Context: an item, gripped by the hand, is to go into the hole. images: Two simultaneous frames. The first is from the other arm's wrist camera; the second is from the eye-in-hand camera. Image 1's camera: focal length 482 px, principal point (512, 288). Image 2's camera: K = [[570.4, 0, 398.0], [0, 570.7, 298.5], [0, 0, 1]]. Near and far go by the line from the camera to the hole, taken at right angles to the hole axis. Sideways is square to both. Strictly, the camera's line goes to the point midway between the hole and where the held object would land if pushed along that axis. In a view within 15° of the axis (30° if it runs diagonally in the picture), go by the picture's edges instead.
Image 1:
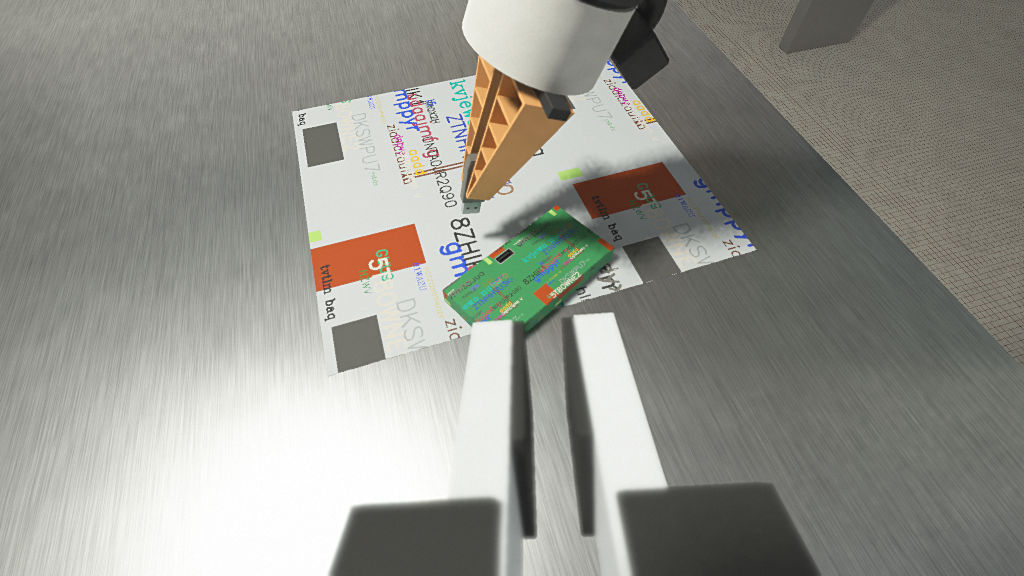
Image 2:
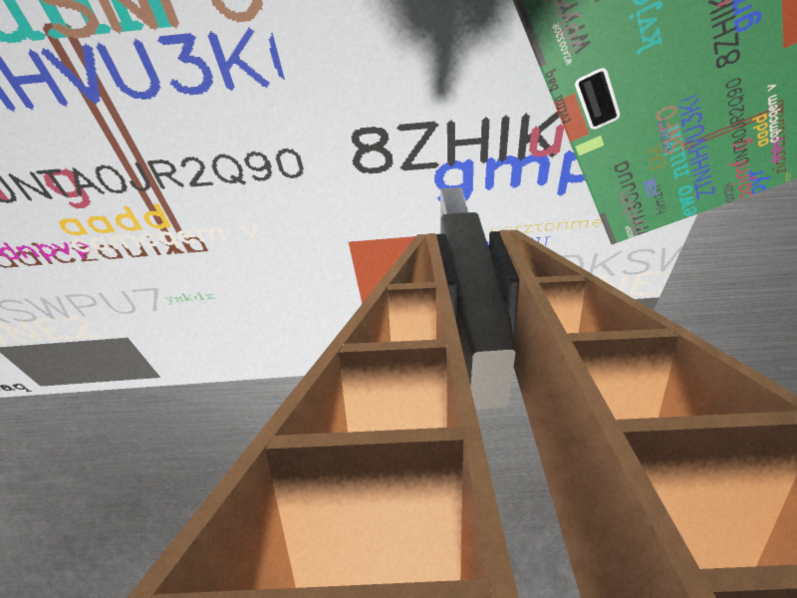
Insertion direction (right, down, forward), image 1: [0.00, 0.55, 0.84]
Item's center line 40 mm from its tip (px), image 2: (482, 346)

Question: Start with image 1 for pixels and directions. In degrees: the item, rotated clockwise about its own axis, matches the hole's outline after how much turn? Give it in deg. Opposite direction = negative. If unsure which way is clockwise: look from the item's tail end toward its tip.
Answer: -28

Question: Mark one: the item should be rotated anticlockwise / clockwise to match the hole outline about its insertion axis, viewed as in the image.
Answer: anticlockwise

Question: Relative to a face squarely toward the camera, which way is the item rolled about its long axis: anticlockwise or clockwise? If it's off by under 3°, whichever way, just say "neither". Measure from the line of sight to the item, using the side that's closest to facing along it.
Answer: Anticlockwise
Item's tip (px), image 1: (470, 211)
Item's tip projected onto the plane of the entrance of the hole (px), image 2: (444, 165)

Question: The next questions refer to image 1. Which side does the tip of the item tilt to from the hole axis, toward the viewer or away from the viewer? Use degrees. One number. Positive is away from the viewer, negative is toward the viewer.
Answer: 0

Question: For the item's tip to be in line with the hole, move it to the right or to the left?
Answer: Right

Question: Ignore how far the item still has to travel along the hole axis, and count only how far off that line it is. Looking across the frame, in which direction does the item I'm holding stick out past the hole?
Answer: To the left.

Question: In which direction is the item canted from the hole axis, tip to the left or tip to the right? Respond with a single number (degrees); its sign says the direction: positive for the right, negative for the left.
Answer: -11

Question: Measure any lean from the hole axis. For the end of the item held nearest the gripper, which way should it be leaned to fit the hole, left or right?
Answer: left
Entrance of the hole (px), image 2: (598, 99)
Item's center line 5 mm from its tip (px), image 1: (471, 206)
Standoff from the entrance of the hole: 15.3 mm
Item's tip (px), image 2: (450, 212)
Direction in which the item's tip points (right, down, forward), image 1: [-0.19, 0.56, 0.81]
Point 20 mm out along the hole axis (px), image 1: (504, 237)
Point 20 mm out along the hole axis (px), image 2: (624, 161)
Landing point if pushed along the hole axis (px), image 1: (471, 226)

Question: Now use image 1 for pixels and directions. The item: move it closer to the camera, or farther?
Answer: Closer
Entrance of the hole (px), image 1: (504, 256)

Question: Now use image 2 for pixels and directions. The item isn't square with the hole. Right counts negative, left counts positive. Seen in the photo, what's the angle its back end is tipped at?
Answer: -6°
